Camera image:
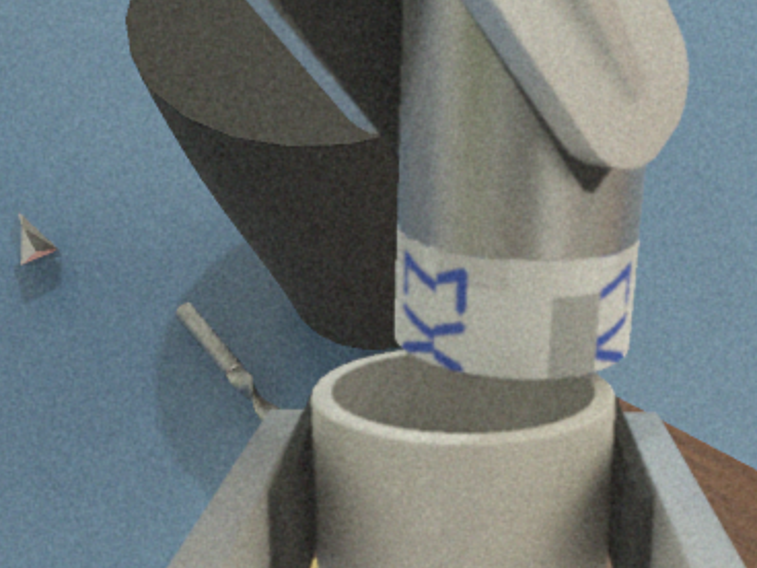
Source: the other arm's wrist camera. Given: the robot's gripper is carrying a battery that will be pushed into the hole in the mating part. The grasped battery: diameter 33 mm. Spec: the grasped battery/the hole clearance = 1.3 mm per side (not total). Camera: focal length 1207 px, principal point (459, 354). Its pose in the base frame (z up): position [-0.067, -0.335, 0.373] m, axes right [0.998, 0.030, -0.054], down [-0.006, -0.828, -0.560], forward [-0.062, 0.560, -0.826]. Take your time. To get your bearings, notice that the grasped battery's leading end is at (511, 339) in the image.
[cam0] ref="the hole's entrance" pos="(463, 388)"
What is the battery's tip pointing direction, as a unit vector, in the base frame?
[-0.07, -0.59, -0.80]
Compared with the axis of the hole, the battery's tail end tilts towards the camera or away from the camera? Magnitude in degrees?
Towards, 3 degrees
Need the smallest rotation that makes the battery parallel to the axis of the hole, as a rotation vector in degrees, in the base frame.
[-3, -2, 2]
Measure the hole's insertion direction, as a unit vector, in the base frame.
[-0.03, -0.63, -0.77]
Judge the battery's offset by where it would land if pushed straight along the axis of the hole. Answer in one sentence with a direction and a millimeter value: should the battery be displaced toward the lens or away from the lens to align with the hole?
It should be displaced 9.9 mm toward the lens.
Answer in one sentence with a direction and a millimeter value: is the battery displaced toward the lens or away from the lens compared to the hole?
It is displaced 9.9 mm away from the lens.
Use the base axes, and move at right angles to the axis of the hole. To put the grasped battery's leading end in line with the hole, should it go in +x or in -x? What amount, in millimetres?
-x, 6.2 mm
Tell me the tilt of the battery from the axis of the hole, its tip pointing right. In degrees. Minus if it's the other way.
-2
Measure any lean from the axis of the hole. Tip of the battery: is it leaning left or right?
Left.
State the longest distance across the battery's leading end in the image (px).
233 px
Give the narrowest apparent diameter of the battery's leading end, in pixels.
75 px
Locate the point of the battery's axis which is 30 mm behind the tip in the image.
(524, 126)
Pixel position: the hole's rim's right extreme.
(595, 389)
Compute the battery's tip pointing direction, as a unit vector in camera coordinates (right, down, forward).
[-0.04, 0.94, 0.34]
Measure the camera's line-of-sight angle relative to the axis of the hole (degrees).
72 degrees
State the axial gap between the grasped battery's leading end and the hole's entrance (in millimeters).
4.0 mm
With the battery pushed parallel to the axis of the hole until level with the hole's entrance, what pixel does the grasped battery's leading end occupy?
(510, 366)
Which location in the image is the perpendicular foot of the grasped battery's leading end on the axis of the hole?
(463, 359)
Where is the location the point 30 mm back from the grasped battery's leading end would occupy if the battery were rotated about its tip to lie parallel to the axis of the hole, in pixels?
(514, 124)
